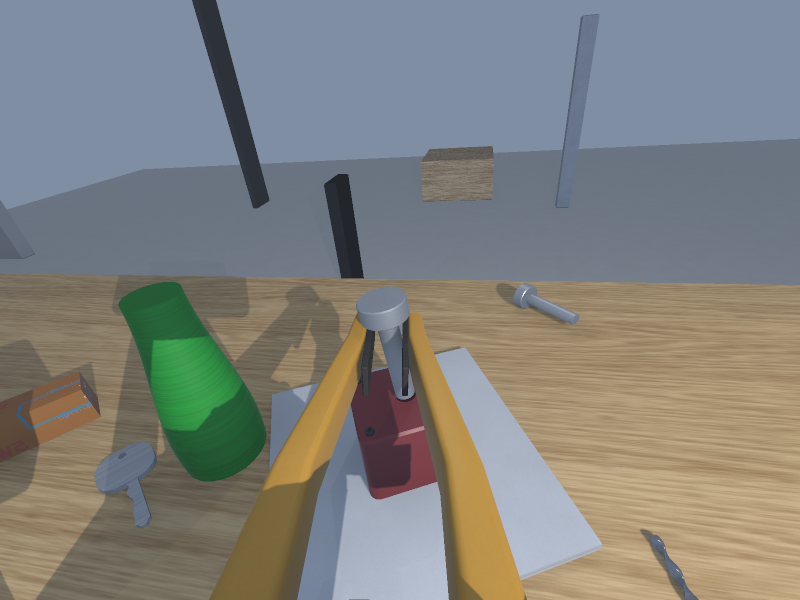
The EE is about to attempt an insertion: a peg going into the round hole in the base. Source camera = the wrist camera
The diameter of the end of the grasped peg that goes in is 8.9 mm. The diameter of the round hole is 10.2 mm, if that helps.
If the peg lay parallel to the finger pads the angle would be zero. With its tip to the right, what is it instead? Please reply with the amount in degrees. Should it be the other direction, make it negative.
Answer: 12
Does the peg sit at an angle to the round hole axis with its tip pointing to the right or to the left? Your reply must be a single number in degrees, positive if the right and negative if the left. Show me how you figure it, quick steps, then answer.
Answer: Tip at (405, 392)
50 mm back along its center line: (381, 300)
If it were straight, that would be at (395, 298)
The difference has a component of 14.2 px to the left
At about 2.57 px/mm, that's 14.2 / 2.57 = 5.5 mm
Its tail end leans asin(5.5 / 50) = 6° that way, so its tip points to the right
So: 6
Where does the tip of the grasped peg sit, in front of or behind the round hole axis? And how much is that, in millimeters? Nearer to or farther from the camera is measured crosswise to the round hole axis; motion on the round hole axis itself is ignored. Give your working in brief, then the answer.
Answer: Tip at (405, 392), round hole at (405, 393)
Gap along the axis ≈ 3.3 mm
Pushed straight in, it lands at (405, 397)
Its miss has a component of 3.5 px toward the viewer
Scale that way ≈ 1.56 px/mm
Offset = 3.5 / 1.56 = 2.2 mm
So: 2.2 mm in front
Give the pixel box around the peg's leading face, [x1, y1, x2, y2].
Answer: [395, 385, 414, 399]
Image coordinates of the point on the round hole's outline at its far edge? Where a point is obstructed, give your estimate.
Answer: (404, 386)
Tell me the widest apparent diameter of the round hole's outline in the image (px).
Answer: 22
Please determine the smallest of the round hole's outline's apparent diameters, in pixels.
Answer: 16
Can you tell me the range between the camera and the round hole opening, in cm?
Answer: 17.9 cm
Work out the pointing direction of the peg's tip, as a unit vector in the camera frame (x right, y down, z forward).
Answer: [0.18, 0.83, 0.52]
